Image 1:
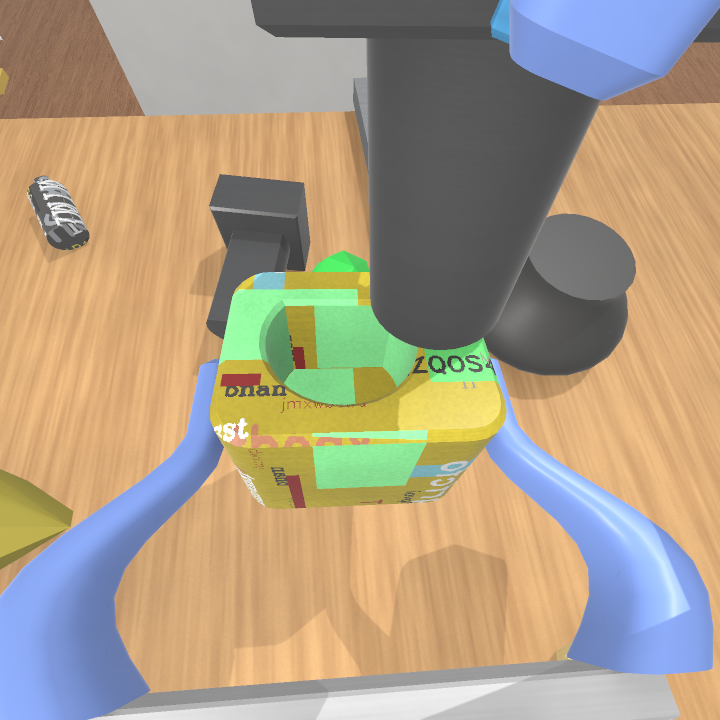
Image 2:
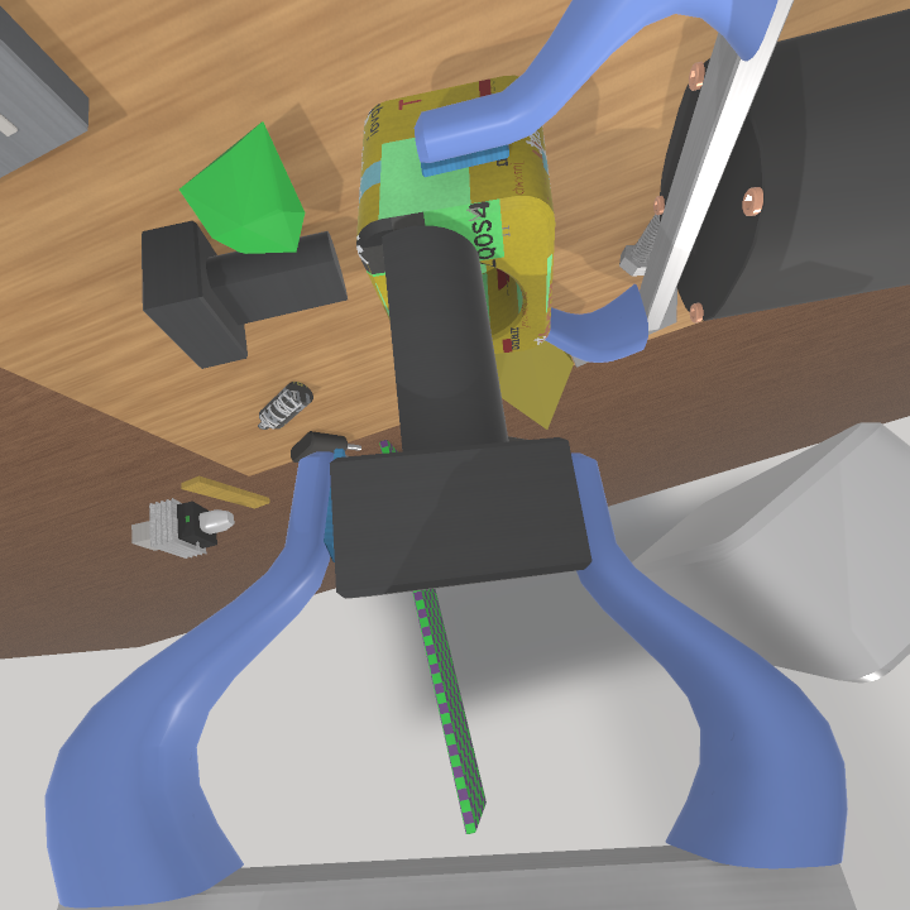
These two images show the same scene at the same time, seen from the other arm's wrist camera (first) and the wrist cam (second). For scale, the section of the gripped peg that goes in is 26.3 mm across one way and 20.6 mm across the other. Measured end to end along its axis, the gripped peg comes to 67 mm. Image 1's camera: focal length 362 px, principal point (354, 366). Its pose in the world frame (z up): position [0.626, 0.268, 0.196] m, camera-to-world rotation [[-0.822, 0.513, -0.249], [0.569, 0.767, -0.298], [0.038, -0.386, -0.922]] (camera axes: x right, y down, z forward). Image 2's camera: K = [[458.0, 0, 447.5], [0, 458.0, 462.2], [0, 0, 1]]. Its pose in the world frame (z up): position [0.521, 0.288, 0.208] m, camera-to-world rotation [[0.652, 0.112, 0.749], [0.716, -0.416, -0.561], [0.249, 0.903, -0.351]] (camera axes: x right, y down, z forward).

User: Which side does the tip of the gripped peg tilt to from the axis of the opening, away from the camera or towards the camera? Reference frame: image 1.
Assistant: Away
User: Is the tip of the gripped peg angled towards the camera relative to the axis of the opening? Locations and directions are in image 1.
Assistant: No
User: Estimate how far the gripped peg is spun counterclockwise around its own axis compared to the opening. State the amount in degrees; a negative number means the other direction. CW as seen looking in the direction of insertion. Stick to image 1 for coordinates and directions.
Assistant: -13.8
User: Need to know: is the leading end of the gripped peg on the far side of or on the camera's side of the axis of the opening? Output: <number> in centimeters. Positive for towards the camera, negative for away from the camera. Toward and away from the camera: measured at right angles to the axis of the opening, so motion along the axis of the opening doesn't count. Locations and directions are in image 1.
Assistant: -1.1
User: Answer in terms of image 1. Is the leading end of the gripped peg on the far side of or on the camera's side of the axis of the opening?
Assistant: Far side
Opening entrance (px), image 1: (342, 335)
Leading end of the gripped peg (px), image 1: (434, 296)
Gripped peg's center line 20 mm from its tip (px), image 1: (453, 209)
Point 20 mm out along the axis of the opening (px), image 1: (345, 249)
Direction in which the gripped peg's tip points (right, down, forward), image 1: [0.05, 0.52, 0.86]
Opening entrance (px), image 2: (464, 309)
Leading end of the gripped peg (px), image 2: (419, 271)
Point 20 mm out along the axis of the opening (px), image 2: (466, 377)
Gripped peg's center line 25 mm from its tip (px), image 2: (432, 375)
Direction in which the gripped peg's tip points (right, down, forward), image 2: [-0.12, -0.96, 0.26]
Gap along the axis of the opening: 0.4 cm
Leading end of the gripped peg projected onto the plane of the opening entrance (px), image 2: (419, 258)
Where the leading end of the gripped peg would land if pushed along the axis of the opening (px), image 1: (430, 309)
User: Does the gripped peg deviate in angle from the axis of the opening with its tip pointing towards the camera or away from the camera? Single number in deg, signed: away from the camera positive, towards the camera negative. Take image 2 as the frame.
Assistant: -5.0
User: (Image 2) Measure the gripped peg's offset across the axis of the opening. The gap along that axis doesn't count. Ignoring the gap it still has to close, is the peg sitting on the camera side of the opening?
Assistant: Yes
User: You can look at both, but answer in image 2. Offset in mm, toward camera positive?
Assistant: 17 mm
